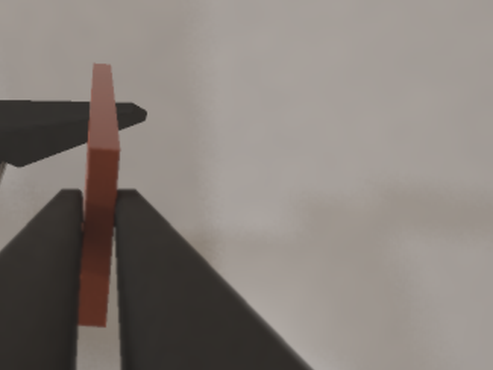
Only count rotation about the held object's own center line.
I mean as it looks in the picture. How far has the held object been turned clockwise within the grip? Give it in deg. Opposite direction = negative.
+4

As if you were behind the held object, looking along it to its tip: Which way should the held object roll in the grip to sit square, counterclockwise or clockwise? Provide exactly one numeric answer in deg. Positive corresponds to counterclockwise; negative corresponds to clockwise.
+4
